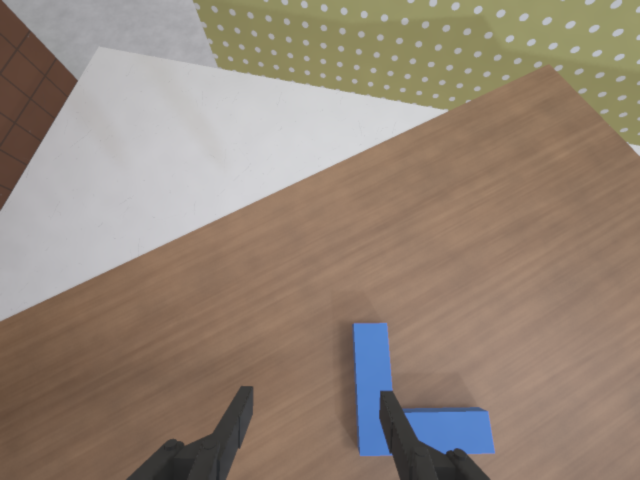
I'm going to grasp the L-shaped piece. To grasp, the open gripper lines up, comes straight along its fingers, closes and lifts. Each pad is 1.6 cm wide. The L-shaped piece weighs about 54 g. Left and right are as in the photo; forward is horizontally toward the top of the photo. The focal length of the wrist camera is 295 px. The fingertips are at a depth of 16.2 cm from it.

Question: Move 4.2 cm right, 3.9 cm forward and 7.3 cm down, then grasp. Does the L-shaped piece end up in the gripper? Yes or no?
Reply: Yes
